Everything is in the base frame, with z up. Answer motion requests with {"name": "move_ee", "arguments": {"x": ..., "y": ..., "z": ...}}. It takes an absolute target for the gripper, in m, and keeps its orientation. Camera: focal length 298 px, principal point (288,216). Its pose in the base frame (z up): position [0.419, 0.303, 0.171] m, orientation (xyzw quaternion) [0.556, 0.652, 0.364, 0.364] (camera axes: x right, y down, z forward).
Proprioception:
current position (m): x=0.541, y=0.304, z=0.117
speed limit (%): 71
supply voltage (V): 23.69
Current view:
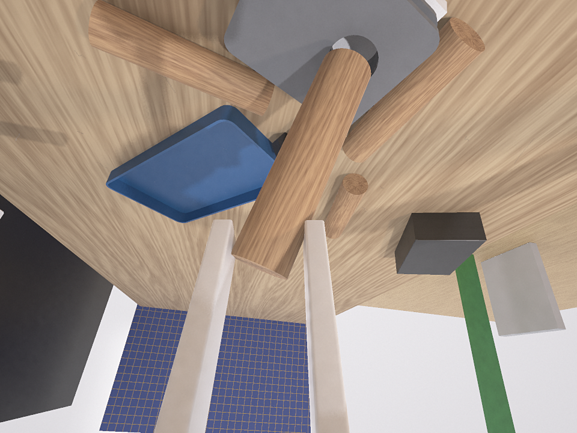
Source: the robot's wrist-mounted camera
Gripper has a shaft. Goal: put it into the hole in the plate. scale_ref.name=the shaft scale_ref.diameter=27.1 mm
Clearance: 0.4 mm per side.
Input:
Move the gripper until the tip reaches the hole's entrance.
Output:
{"name": "move_ee", "arguments": {"x": 0.541, "y": 0.308, "z": 0.108}}
